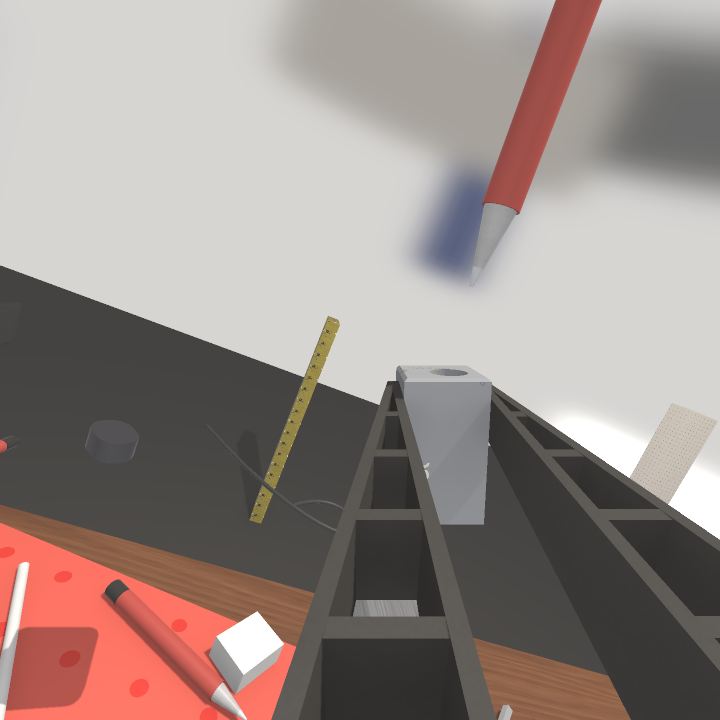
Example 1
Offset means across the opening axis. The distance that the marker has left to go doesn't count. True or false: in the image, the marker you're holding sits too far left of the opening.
False
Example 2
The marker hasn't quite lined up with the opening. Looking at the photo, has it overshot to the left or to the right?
It has overshot to the right.
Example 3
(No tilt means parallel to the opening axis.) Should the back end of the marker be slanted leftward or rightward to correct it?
It should be slanted leftward.
